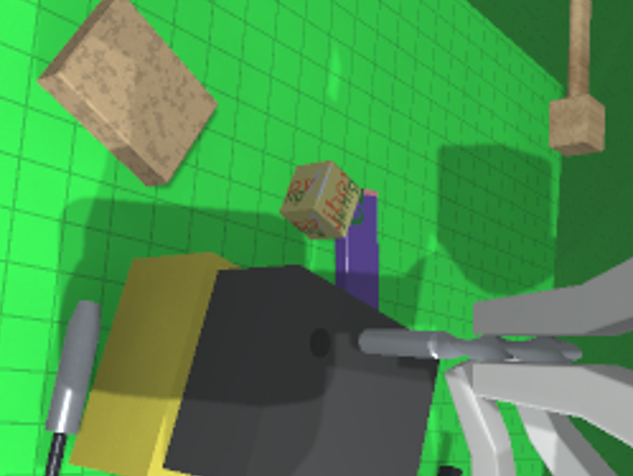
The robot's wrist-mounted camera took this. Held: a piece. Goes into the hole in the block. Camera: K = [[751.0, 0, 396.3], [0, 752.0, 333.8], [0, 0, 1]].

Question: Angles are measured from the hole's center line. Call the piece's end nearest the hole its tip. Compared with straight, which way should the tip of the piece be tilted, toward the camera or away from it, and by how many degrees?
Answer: Toward the camera, 19°
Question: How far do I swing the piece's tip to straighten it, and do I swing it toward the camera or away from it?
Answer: 19°, toward the camera
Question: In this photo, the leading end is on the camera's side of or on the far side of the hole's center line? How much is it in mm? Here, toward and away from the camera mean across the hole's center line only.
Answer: Far side, 2.8 mm
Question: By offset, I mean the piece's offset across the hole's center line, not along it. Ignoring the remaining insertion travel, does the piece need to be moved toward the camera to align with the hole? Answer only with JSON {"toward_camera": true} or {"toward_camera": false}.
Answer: {"toward_camera": true}
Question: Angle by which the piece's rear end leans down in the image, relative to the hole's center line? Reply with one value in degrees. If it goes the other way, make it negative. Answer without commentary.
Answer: 1
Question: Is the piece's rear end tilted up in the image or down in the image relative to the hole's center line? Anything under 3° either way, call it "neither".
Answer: neither
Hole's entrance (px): (320, 343)
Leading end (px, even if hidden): (368, 341)
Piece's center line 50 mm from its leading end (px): (509, 347)
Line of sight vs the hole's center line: 47°
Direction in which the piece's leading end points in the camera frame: [-0.55, -0.02, 0.84]
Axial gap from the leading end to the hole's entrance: 12.8 mm
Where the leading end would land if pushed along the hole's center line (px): (328, 340)
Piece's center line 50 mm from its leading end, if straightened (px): (563, 344)
